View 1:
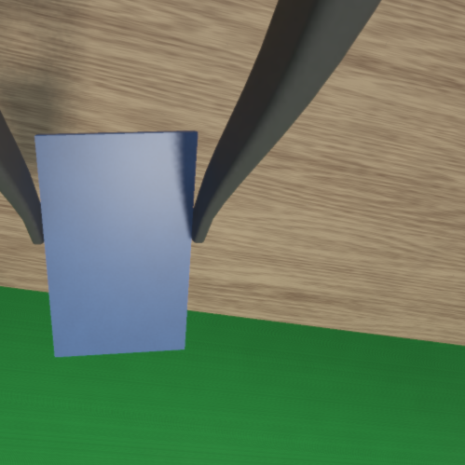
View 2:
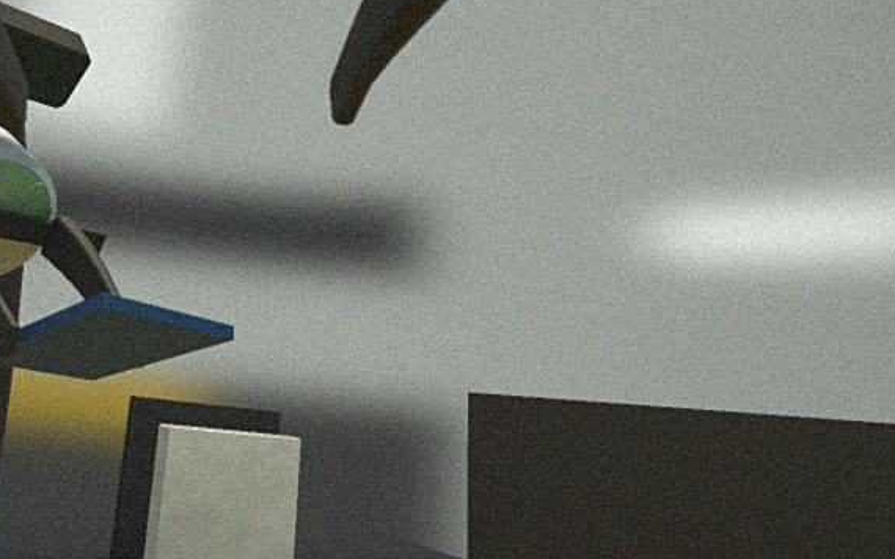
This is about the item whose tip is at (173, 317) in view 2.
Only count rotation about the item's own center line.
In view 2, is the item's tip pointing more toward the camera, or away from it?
toward

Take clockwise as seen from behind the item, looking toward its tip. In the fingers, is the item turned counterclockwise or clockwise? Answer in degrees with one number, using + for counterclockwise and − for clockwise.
5

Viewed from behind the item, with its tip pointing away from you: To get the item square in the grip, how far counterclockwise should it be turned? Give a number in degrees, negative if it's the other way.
-5

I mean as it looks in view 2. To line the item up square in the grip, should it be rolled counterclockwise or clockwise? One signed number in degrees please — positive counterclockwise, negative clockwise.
5

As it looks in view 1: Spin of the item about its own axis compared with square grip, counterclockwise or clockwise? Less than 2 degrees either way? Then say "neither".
counterclockwise
